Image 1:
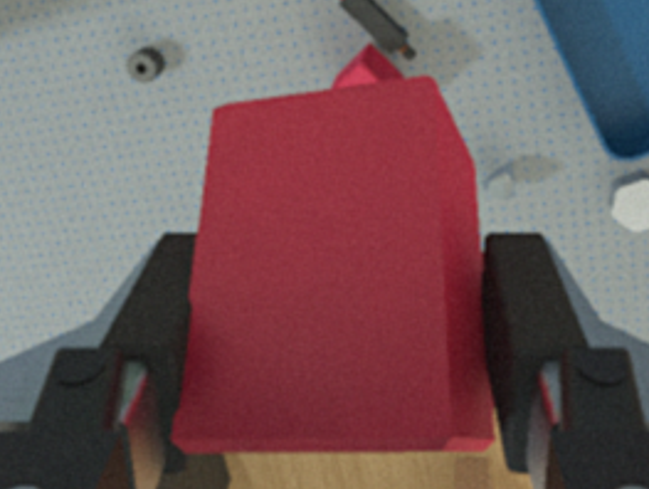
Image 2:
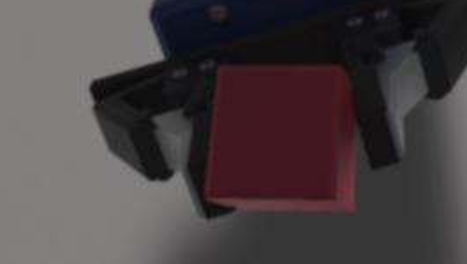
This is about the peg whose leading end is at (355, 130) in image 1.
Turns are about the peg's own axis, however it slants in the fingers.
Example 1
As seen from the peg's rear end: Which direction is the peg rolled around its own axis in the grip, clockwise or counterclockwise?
counterclockwise
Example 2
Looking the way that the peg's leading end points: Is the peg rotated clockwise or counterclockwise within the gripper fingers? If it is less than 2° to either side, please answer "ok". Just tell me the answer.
counterclockwise
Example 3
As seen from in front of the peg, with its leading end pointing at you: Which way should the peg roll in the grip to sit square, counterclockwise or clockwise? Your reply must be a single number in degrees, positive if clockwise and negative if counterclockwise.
-16
